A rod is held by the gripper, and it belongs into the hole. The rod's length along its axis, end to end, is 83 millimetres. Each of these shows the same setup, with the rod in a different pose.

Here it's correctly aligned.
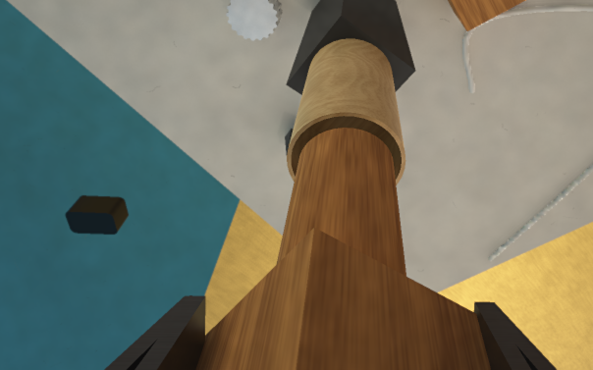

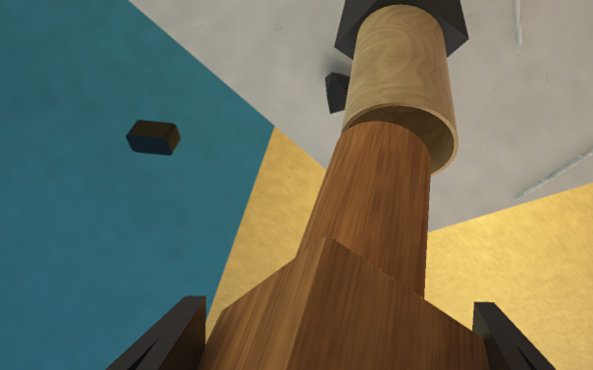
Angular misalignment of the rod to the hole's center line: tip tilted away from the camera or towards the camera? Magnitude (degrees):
Away, 7°
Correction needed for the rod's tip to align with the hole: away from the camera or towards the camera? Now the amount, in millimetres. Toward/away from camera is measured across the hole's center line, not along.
Away, 1 mm
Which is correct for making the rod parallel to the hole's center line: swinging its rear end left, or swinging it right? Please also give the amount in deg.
Right, 6°
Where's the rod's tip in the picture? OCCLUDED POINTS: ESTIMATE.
(382, 156)
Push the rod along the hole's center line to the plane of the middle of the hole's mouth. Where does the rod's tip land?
(383, 144)

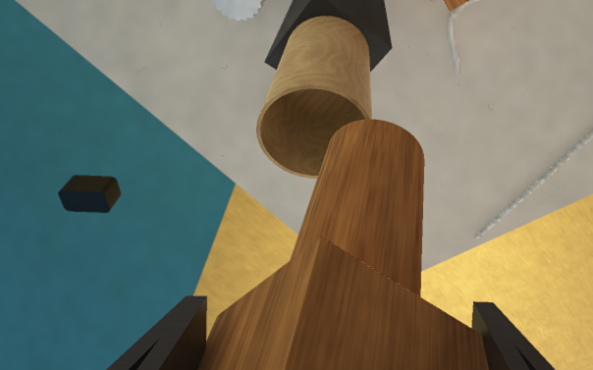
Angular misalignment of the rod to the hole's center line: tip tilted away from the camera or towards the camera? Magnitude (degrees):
Towards, 4°
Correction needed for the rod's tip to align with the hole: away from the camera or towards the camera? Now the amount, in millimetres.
0 mm
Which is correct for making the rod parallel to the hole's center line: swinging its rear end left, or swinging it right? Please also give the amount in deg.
Right, 9°
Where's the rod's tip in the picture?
(376, 154)
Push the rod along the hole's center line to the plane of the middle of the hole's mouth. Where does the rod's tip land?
(375, 137)

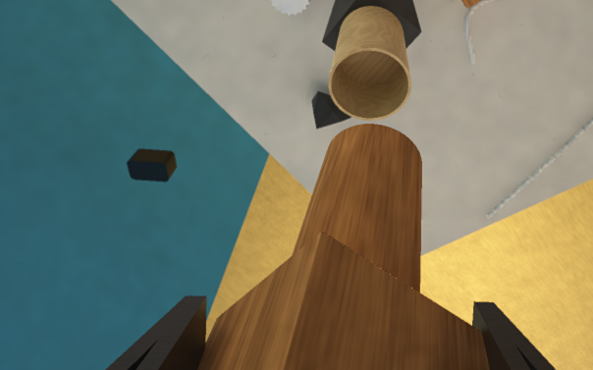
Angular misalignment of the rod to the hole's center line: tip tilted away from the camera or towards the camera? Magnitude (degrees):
Towards, 2°
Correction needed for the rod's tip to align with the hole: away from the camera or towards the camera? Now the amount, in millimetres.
Away, 7 mm
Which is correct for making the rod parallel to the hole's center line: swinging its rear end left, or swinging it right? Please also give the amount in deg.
Right, 6°
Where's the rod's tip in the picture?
(374, 159)
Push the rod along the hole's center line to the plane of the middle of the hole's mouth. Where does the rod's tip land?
(375, 72)

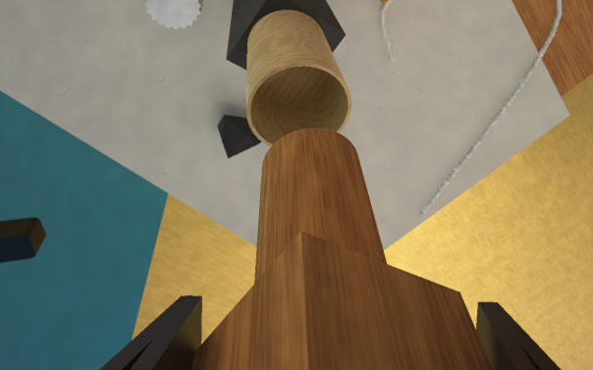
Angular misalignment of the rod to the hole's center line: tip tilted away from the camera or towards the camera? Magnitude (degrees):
Away, 1°
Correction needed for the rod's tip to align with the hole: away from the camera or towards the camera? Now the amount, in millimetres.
Towards, 5 mm
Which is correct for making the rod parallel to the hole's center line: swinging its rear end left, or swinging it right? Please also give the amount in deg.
Right, 4°
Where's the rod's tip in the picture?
(311, 164)
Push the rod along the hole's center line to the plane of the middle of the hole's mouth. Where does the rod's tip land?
(302, 120)

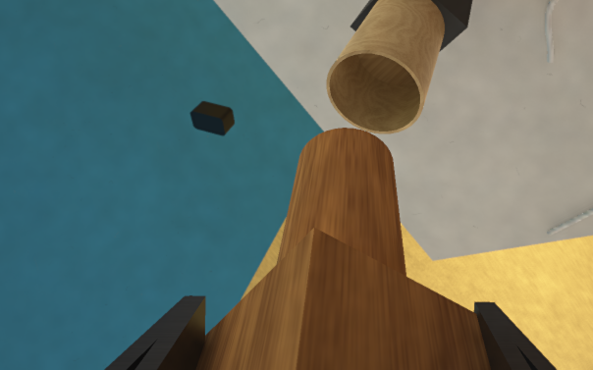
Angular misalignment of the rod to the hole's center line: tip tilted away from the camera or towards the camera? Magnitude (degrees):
Away, 12°
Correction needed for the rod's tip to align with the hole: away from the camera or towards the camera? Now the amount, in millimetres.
Towards, 5 mm
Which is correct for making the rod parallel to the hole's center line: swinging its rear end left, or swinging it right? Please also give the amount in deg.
Left, 14°
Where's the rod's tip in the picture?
(346, 164)
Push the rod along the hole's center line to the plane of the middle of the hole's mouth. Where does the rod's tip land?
(373, 105)

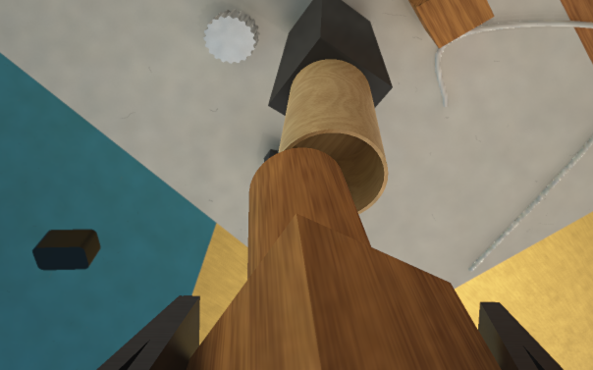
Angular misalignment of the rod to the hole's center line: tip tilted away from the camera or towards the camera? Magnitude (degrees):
Away, 7°
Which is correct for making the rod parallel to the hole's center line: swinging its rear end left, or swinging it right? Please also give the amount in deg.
Left, 9°
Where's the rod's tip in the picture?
(297, 187)
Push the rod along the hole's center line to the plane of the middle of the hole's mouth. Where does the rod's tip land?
(298, 178)

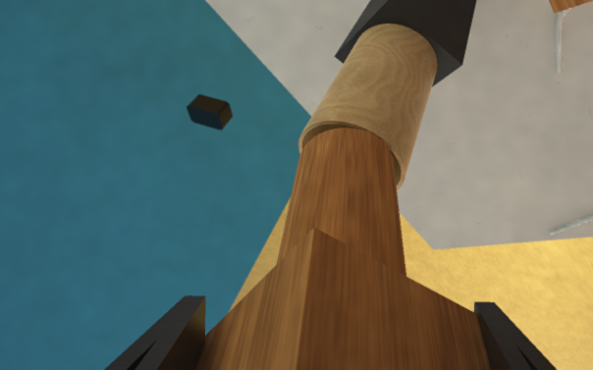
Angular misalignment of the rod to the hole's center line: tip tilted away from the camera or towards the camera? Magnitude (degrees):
Away, 18°
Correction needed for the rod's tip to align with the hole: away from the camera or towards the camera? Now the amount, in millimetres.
Away, 6 mm
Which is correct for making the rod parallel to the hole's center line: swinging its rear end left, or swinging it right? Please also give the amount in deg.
Left, 14°
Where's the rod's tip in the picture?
(346, 164)
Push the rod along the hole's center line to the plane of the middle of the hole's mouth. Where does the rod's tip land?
(351, 151)
